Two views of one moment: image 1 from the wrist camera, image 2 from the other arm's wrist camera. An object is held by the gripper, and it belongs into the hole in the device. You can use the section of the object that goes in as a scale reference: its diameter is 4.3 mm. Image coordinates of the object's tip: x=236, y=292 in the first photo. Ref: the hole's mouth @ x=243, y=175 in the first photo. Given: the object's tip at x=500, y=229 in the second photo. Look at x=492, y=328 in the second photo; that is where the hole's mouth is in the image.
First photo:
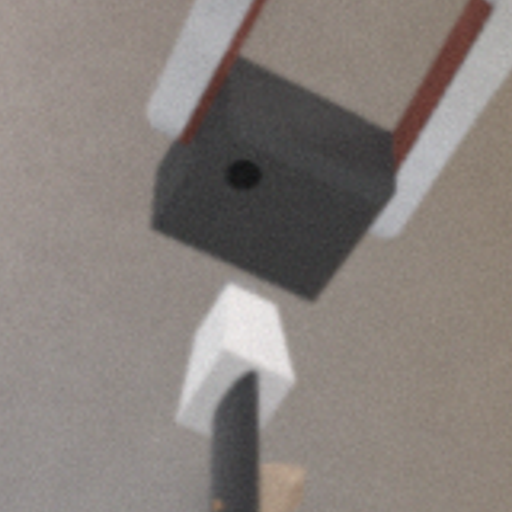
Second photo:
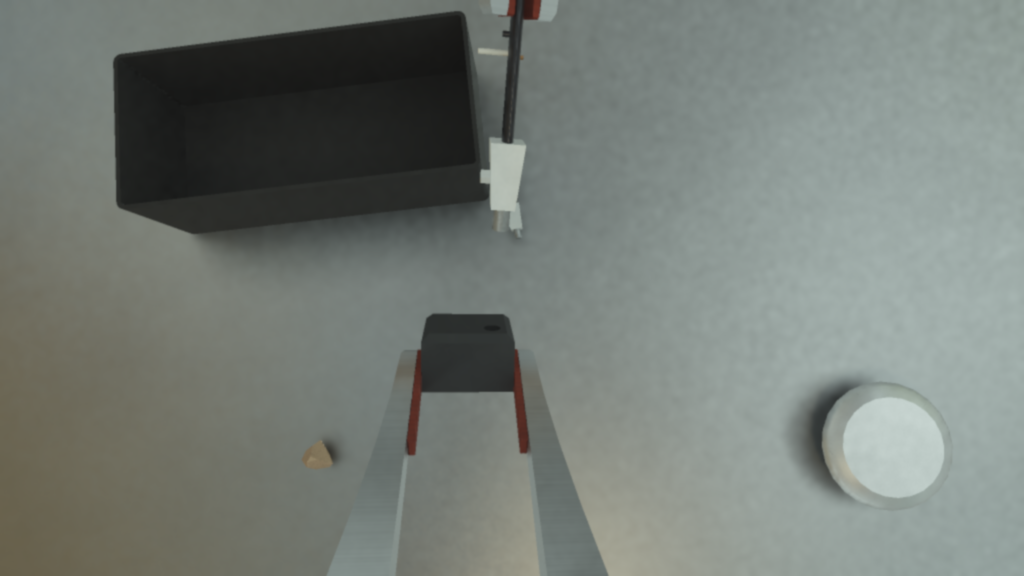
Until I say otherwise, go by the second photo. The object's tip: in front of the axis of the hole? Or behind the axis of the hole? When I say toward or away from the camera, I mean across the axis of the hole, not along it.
in front

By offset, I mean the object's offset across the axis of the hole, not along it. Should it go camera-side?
No.

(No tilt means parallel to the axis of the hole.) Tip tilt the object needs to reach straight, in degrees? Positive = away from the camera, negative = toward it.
-7°

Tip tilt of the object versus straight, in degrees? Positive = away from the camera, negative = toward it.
+7°

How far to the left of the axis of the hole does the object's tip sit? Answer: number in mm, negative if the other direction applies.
-2

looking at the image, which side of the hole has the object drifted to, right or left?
right

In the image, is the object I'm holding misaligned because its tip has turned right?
No

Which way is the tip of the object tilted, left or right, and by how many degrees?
Left, 3 degrees

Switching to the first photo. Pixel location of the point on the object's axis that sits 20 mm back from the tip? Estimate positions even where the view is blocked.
x=235, y=390

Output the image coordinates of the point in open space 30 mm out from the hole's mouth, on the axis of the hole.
x=237, y=326

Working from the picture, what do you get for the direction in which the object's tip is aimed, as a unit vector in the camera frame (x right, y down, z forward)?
[-0.03, -0.54, 0.84]

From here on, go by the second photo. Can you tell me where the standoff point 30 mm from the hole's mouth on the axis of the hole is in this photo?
x=494, y=218

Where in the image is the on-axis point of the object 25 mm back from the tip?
x=508, y=128

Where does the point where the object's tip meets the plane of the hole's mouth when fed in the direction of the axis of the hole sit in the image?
x=498, y=331

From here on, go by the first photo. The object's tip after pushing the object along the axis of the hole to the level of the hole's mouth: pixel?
x=242, y=156
